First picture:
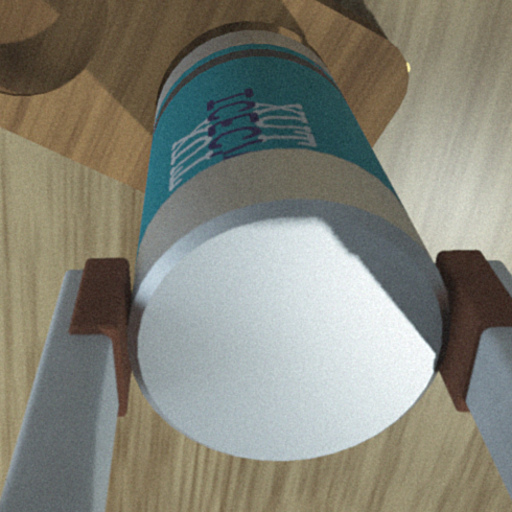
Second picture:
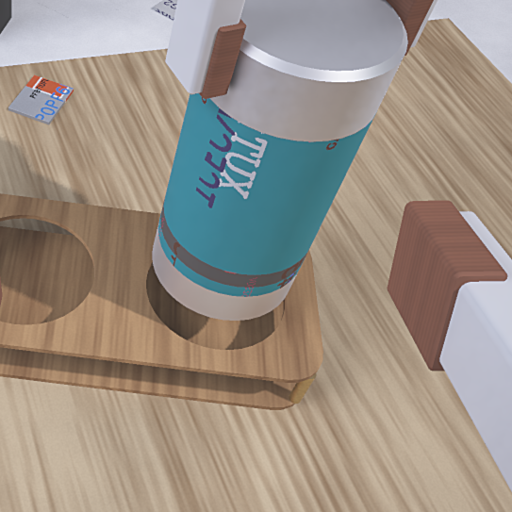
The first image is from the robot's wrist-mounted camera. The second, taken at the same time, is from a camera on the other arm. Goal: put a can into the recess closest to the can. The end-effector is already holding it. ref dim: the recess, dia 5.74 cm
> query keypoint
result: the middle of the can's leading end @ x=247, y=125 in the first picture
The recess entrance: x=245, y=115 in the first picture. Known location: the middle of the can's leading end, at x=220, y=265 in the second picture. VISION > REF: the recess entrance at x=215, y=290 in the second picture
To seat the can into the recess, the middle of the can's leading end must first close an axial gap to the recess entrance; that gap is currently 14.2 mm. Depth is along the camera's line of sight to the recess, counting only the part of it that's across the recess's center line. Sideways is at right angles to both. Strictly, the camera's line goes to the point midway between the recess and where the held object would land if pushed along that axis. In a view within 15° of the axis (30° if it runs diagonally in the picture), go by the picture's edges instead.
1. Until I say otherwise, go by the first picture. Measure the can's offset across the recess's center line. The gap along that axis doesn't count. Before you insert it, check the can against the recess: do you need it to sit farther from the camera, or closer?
Farther

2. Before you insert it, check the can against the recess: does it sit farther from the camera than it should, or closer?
Closer

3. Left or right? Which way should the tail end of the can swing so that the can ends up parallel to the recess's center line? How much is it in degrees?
0°
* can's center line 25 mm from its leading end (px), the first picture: x=253, y=156
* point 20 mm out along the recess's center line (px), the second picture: x=226, y=259
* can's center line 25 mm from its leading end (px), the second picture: x=235, y=223
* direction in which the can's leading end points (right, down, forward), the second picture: [-0.09, 0.62, 0.78]
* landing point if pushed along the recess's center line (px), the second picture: x=213, y=287
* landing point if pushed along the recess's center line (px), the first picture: x=244, y=109

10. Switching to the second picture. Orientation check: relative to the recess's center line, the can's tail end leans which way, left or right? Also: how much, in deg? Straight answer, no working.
0°

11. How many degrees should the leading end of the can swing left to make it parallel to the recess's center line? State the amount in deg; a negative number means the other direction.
0

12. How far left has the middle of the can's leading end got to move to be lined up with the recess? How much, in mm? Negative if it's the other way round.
-1.3
